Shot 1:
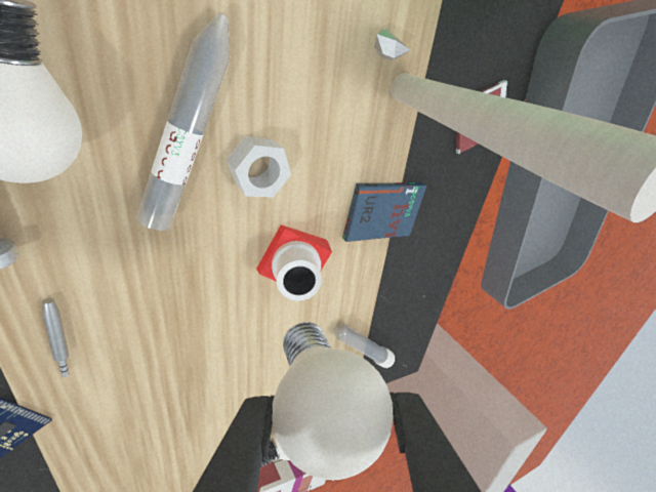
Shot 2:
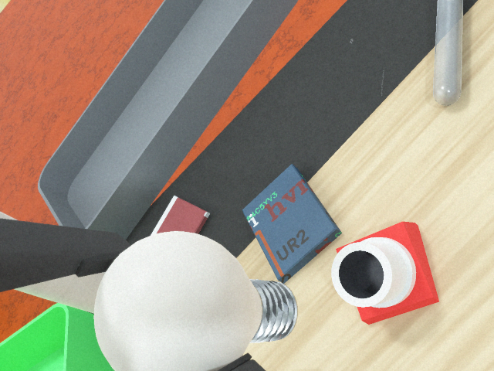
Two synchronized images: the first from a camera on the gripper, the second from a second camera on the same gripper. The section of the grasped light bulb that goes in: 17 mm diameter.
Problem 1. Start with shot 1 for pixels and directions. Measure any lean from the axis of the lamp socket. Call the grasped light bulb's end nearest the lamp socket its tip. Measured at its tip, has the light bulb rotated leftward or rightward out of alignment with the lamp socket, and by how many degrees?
Leftward, 8°

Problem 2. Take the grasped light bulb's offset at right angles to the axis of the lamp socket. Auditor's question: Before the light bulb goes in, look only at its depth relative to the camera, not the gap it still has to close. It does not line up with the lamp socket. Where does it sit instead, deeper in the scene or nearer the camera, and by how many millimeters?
Nearer the camera, 6.6 mm

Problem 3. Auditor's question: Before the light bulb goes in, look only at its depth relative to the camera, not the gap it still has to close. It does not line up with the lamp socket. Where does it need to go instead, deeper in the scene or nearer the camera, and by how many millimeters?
Deeper in the scene, 6.6 mm

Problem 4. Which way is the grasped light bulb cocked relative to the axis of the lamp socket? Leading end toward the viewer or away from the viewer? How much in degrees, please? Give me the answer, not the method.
Toward, 1°
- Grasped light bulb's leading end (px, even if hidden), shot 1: [303, 339]
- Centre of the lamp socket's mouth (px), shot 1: [299, 281]
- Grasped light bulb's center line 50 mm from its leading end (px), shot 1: [344, 440]
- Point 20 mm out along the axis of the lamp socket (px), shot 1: [302, 299]
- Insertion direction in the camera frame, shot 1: [-0.15, -0.37, 0.91]
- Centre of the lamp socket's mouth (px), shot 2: [360, 274]
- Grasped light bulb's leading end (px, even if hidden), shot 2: [275, 310]
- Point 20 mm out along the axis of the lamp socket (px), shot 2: [338, 277]
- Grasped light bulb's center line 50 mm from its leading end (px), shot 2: [137, 310]
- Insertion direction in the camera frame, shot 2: [0.55, 0.08, 0.83]
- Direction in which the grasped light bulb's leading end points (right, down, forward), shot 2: [0.63, 0.17, 0.75]
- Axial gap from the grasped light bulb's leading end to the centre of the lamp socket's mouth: 62.0 mm
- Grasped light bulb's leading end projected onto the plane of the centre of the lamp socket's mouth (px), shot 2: [358, 293]
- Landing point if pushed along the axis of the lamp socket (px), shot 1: [292, 271]
